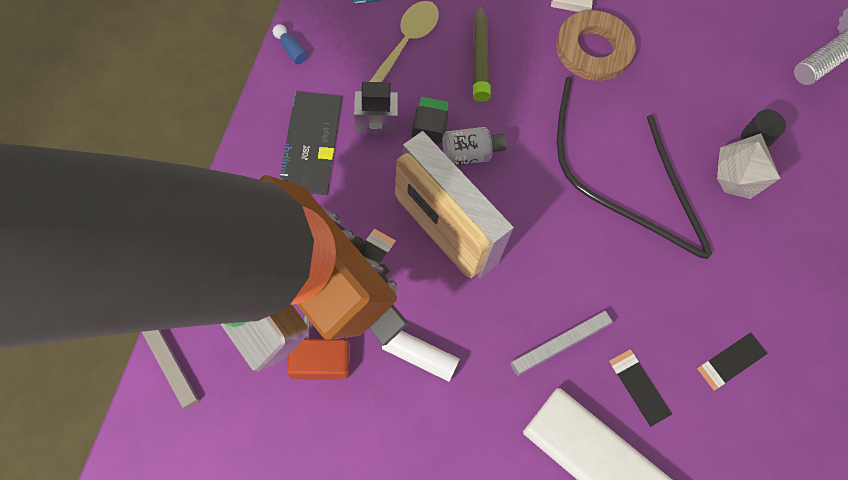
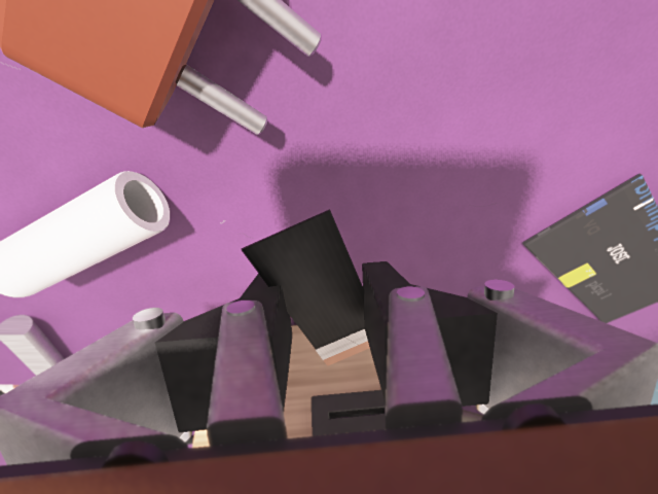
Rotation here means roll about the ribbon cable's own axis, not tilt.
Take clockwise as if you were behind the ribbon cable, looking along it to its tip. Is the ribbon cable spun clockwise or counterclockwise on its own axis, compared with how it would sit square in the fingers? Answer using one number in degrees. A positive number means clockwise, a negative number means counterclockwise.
-11
